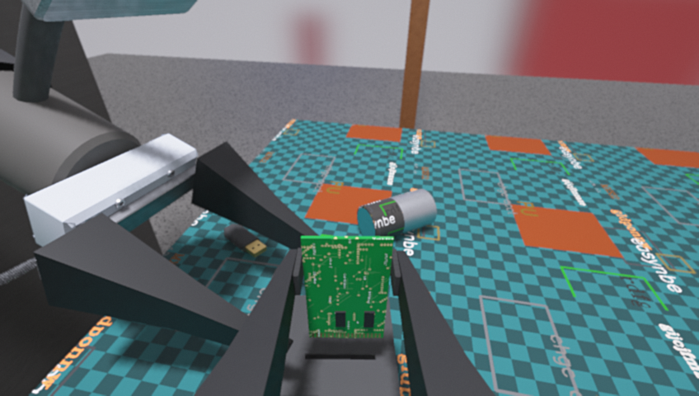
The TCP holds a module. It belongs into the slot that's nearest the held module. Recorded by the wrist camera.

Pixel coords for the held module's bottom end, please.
[346, 336]
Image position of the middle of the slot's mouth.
[340, 356]
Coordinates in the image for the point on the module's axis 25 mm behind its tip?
[346, 304]
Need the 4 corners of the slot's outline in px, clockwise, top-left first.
[305, 353], [375, 354], [375, 359], [304, 358]
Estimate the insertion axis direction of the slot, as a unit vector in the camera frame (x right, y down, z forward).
[-0.01, 0.84, 0.55]
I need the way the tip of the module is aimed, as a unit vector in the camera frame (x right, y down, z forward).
[-0.01, 0.84, 0.54]
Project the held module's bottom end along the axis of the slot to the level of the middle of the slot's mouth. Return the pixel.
[346, 361]
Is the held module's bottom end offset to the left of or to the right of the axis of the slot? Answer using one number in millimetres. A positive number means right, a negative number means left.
3.3
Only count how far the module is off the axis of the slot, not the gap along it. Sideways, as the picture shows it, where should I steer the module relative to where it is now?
Further left
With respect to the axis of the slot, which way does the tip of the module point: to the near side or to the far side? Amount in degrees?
0°
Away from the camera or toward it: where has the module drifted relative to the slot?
Toward it
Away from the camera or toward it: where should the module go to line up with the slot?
Away from it
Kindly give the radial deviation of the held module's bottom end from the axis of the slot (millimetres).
4.3
